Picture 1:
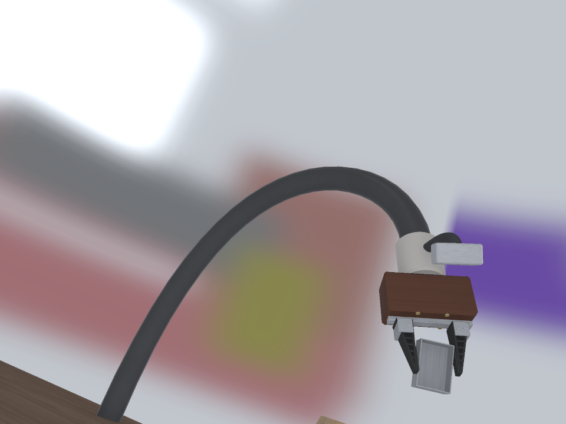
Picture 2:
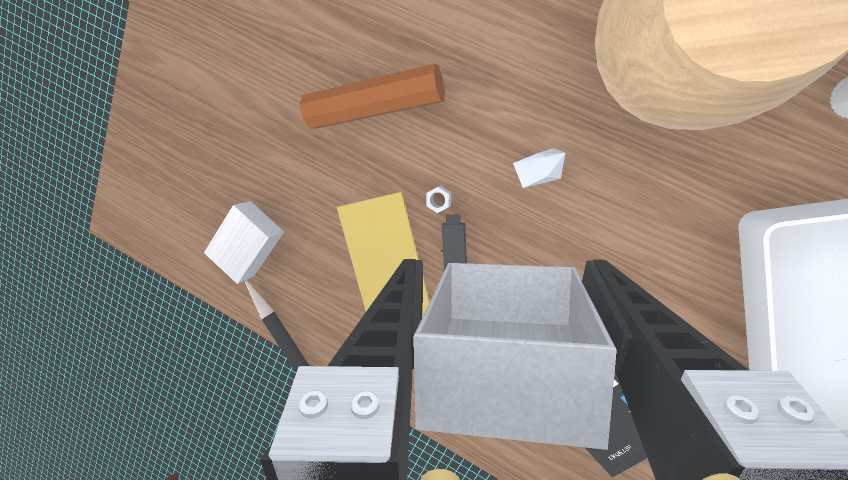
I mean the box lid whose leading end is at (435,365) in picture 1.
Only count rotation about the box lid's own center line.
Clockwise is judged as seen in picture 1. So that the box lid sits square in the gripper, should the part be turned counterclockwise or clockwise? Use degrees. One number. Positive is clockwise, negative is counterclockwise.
-9
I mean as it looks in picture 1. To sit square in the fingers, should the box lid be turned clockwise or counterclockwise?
Counterclockwise
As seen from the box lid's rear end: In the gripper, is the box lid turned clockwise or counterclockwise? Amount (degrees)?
Counterclockwise, 9°
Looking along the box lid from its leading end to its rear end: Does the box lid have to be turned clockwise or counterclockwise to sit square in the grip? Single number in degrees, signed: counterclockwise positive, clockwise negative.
9
